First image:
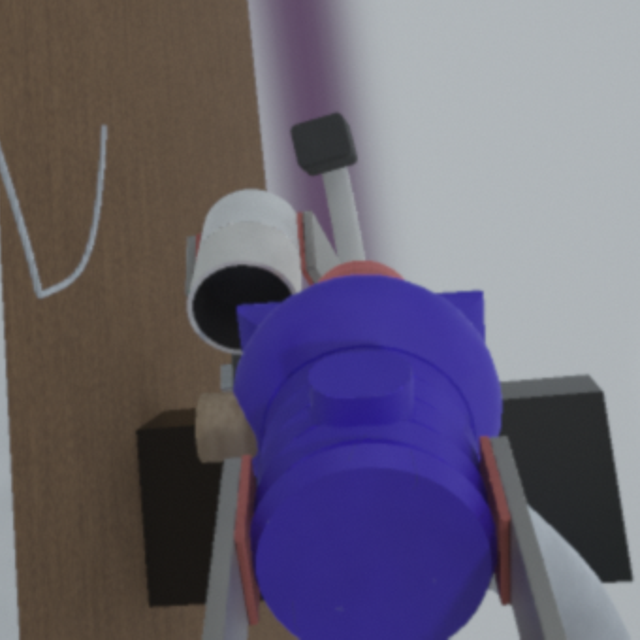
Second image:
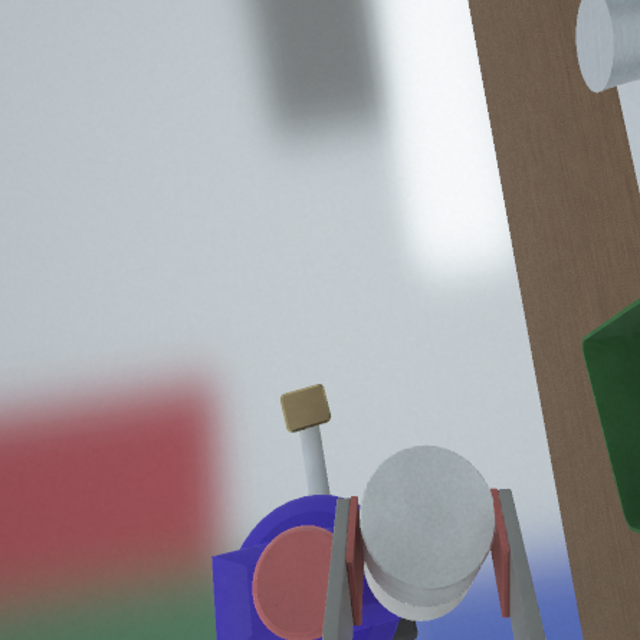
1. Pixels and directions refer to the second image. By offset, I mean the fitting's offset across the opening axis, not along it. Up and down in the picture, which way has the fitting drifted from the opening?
Down

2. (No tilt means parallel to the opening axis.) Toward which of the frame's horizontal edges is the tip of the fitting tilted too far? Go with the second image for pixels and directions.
Toward the bottom edge

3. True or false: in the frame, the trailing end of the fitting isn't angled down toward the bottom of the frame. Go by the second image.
True

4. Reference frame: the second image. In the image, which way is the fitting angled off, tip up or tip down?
Tip down

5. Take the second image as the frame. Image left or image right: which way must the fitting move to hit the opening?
Image right

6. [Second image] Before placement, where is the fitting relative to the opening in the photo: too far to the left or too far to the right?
It's too far to the left.
